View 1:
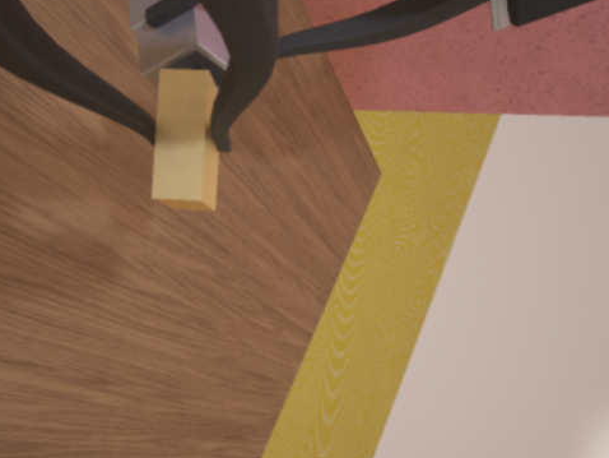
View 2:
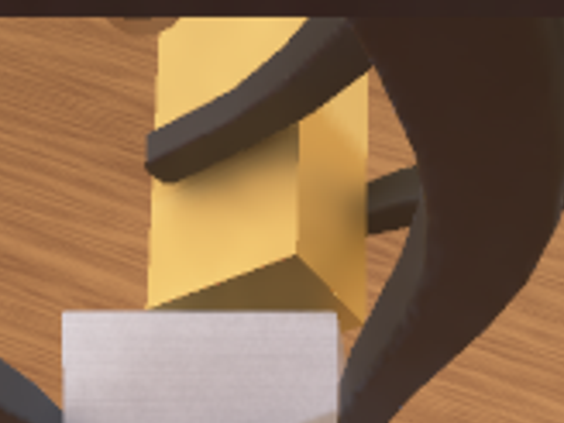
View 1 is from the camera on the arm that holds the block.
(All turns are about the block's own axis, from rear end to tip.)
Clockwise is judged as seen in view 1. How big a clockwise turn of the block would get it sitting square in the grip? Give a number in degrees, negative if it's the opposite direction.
4
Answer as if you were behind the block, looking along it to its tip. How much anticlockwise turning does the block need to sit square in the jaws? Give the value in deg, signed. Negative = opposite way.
-4
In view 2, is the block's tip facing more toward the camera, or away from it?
Toward
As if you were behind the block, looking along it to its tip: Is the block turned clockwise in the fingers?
No
